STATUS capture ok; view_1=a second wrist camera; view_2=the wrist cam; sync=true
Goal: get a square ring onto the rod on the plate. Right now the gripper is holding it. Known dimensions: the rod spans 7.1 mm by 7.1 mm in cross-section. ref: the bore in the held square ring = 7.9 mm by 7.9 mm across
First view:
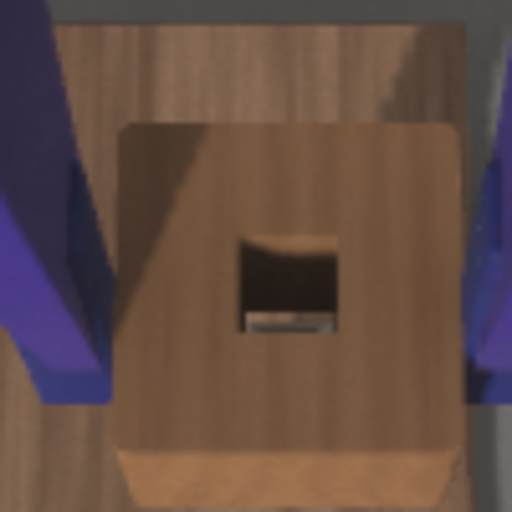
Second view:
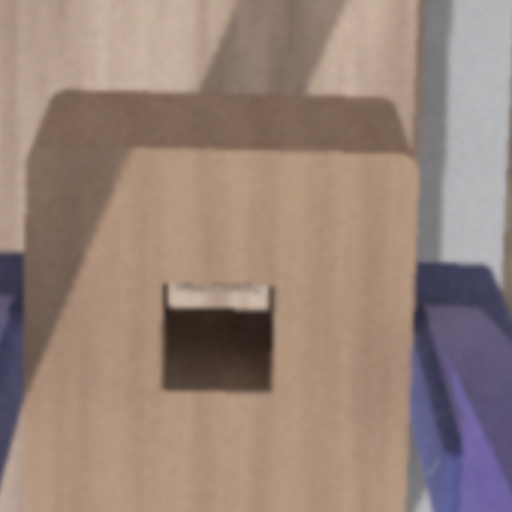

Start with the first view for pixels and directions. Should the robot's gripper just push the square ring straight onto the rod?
Yes. It's lined up and straight, so slide it straight on.
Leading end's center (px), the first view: x=289, y=355
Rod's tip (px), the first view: x=289, y=358
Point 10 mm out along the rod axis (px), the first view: x=288, y=324
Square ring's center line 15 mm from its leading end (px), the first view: x=288, y=300
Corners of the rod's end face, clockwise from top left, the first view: x=258, y=329, x=320, y=329, x=320, y=389, x=257, y=389
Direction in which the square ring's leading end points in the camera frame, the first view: [0.00, 0.25, 0.97]
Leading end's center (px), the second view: x=219, y=259
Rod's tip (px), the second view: x=218, y=252
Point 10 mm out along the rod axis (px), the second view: x=217, y=291
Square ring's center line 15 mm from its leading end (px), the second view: x=218, y=320
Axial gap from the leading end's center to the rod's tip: 1.5 mm
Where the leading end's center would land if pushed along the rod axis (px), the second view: x=219, y=254
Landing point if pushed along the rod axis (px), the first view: x=289, y=360
